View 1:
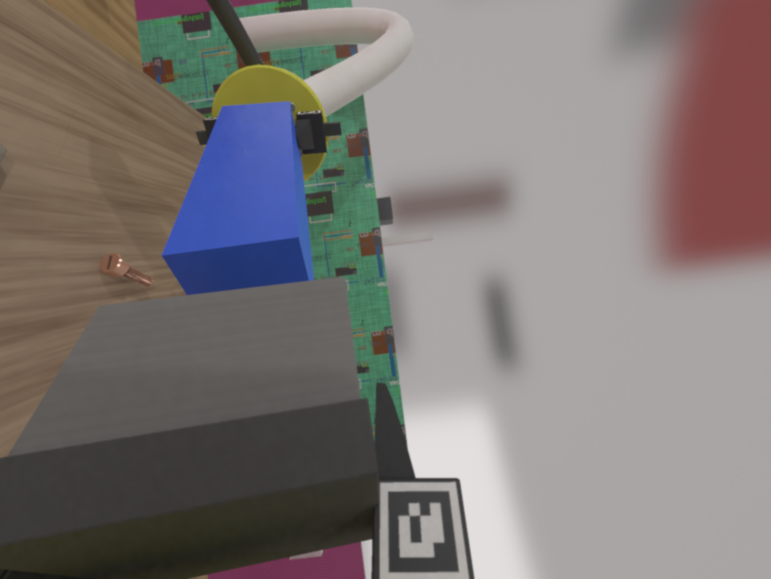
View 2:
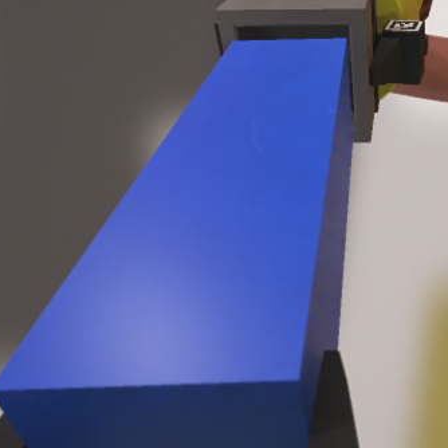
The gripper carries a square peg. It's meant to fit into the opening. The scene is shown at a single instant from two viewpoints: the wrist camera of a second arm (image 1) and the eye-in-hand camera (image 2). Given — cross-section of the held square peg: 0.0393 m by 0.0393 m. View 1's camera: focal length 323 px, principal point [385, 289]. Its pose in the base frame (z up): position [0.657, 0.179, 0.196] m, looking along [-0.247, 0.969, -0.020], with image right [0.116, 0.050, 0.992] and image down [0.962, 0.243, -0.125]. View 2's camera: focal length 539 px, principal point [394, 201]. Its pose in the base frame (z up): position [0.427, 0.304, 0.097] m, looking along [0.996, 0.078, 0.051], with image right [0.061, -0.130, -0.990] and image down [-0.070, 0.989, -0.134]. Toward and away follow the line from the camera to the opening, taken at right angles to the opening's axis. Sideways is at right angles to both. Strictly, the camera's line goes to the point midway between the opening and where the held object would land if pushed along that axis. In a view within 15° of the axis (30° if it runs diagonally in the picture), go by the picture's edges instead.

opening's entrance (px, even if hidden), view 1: [260, 356]
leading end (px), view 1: [251, 291]
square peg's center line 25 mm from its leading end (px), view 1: [255, 247]
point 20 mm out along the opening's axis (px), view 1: [266, 307]
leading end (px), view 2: [296, 93]
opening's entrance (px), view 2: [298, 81]
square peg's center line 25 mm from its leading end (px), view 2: [287, 122]
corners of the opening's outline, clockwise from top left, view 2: [235, 27], [348, 26], [354, 129], [253, 129]
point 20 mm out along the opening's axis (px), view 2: [289, 101]
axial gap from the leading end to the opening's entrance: 23.9 mm
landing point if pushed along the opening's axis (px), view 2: [306, 69]
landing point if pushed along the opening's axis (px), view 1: [241, 349]
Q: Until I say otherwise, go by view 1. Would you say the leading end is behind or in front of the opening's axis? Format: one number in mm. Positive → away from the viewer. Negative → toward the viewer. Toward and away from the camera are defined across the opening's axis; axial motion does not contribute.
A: -3.1
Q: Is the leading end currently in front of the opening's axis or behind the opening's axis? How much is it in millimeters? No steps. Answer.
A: 3.1 mm in front
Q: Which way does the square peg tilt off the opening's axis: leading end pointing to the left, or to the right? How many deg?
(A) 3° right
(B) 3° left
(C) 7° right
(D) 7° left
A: A
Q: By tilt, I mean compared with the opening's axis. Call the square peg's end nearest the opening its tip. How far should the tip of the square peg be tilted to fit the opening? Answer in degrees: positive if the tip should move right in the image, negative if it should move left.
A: -3°
